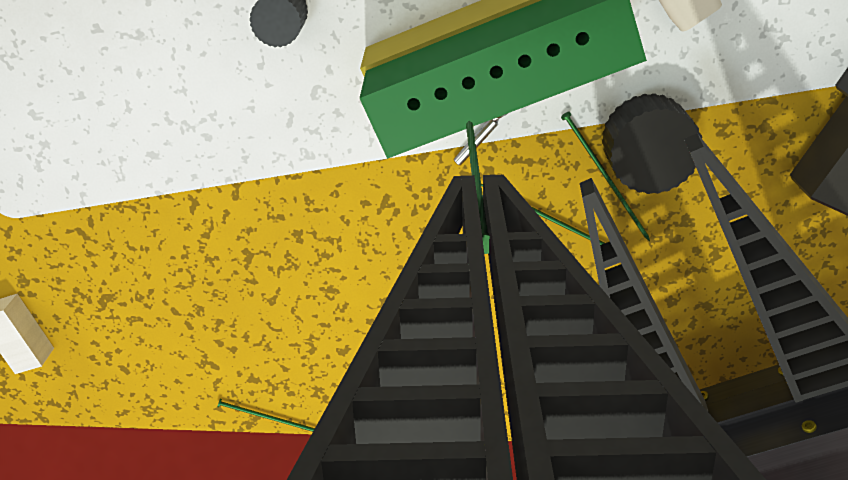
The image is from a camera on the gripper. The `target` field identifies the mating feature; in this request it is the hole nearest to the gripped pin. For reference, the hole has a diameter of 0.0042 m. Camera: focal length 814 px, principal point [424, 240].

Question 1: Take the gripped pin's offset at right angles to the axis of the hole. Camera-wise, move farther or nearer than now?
Farther
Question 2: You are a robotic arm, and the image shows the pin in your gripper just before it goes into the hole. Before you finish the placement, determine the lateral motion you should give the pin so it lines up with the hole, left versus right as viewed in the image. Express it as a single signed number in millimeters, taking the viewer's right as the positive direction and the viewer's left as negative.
+1 mm
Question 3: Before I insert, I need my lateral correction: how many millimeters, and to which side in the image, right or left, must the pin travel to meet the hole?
1 mm, right
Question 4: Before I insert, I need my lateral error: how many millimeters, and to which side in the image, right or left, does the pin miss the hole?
1 mm, left
